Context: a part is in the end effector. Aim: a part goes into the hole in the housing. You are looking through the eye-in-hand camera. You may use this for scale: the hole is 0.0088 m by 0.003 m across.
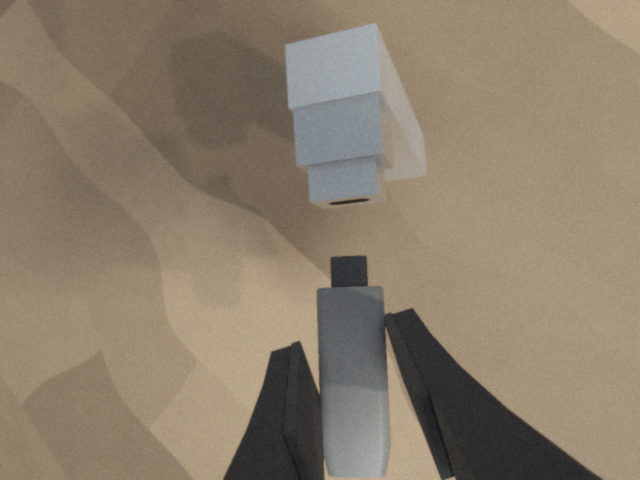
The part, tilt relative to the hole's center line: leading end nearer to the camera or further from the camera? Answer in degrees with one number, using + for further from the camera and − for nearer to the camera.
1
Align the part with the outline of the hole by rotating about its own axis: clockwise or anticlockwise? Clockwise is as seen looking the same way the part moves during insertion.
Anticlockwise
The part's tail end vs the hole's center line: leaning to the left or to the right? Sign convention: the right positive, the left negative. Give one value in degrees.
-1
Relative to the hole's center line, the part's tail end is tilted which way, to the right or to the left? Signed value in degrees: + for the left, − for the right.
1
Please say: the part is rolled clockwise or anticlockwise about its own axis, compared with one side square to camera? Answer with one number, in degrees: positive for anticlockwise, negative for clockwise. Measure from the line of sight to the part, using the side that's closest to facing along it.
2
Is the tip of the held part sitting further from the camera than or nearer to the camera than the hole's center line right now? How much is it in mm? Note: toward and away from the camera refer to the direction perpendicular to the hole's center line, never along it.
Further, 2 mm
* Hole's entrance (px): (348, 201)
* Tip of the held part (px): (348, 256)
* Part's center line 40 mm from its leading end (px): (355, 440)
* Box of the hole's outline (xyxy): [330, 198, 368, 204]
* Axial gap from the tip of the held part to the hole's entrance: 12 mm
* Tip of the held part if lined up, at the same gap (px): (352, 255)
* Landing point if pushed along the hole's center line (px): (344, 203)
